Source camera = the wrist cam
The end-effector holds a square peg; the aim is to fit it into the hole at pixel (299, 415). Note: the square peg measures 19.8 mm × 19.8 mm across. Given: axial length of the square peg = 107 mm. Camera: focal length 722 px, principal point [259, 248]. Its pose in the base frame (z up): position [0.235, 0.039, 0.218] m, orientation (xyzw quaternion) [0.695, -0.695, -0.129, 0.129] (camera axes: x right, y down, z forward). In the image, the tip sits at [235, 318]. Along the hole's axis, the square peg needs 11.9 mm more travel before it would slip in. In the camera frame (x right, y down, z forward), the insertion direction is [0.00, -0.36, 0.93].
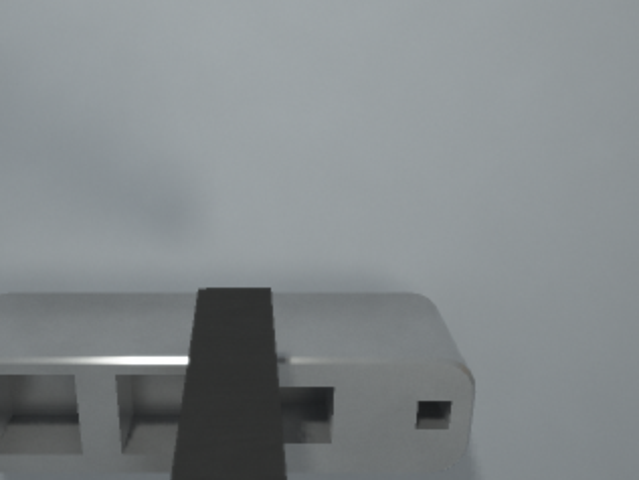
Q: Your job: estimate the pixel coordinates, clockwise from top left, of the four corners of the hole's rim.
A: [266, 386], [334, 386], [331, 443], [265, 443]

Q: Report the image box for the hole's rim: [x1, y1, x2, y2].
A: [265, 386, 334, 443]

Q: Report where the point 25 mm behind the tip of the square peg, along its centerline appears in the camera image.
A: [233, 364]

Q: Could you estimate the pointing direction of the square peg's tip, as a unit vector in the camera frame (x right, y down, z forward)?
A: [-0.02, -0.36, 0.93]

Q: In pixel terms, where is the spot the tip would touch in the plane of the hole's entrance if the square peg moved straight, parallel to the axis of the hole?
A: [236, 300]

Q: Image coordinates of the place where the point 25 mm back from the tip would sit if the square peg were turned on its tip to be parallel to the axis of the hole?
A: [231, 364]

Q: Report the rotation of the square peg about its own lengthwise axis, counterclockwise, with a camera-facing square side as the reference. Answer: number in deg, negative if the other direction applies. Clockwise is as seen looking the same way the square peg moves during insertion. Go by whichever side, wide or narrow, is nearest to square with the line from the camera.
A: 2

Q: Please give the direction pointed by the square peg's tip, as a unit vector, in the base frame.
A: [0.00, 0.02, -1.00]

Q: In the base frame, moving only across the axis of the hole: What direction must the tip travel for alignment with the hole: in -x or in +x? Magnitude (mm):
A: 39.7 mm -x

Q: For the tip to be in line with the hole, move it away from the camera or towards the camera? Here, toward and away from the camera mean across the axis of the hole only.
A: away

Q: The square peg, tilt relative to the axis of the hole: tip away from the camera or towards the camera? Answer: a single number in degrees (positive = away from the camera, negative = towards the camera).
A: 0

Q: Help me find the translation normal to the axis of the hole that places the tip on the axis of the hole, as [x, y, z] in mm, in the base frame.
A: [-39.7, -19.3, 0.0]

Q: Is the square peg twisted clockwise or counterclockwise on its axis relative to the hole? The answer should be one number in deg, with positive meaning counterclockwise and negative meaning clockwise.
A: 0

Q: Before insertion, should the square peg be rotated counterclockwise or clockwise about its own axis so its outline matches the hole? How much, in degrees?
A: 0 degrees

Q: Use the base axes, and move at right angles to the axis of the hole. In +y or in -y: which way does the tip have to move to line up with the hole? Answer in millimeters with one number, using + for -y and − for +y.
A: 19.3
